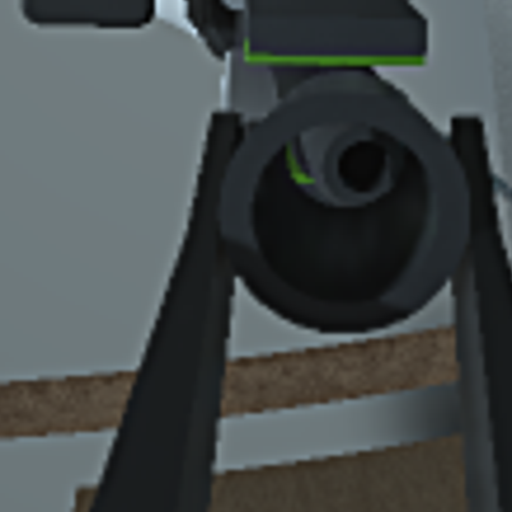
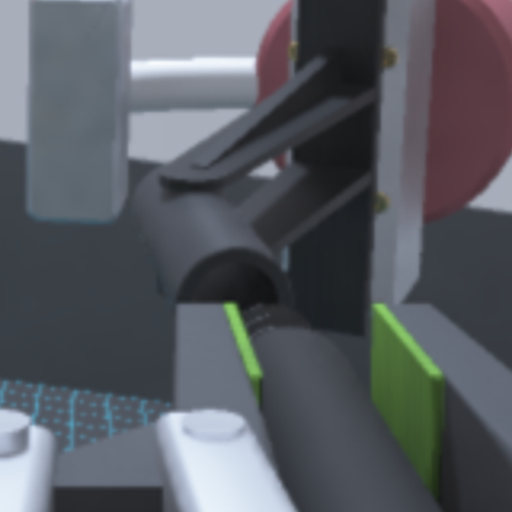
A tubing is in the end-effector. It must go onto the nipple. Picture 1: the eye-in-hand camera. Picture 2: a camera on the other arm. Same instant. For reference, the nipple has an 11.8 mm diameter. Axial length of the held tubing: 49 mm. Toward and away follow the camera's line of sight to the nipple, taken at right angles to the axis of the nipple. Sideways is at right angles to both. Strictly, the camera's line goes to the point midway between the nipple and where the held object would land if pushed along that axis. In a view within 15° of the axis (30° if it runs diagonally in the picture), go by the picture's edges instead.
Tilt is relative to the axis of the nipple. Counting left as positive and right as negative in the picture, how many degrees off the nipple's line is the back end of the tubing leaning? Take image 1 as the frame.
5°
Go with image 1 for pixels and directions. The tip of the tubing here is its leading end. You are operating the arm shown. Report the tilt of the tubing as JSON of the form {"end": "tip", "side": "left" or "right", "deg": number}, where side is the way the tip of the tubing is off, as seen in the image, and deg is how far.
{"end": "tip", "side": "right", "deg": 5}
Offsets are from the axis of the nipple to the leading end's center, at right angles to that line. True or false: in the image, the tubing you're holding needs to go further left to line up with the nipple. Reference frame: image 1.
False
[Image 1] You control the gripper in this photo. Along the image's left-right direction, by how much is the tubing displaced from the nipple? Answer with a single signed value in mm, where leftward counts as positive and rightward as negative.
+3 mm
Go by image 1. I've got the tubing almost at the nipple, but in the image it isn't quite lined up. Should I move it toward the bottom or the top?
bottom
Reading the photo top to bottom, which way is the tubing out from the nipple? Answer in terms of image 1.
Toward the top
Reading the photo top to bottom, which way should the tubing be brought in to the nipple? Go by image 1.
Toward the bottom
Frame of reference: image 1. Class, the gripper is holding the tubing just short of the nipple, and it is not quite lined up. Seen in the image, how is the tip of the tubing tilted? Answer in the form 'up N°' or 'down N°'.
down 6°
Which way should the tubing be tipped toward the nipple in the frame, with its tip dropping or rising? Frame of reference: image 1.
rising
